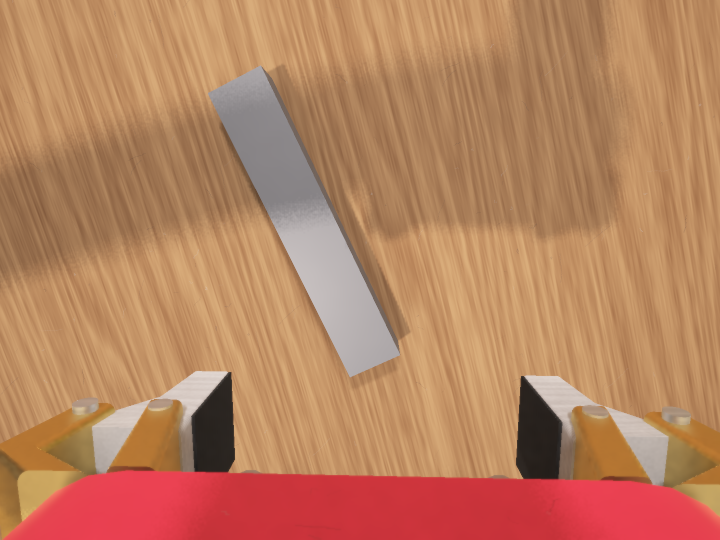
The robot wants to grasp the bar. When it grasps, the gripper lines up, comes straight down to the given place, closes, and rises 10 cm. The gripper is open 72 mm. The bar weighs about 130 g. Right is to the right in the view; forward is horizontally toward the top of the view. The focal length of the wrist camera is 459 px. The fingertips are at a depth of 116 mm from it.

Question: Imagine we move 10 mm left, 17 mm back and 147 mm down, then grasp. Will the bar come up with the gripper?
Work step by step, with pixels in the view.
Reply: Open fingertips: (295, 324) and (420, 325)
Their height above the table: 21 mm
Way in: clear.
The fingers overlap it by 5 mm from their tips.
Width at the pads: 46 mm
Once gripped, the pads press on it head-on.
Weight: about 130 g
Center of mass: (310, 227), 62 mm horizontally from the middle of where it's gripped
The pads can hold that.
Answer: Yes.
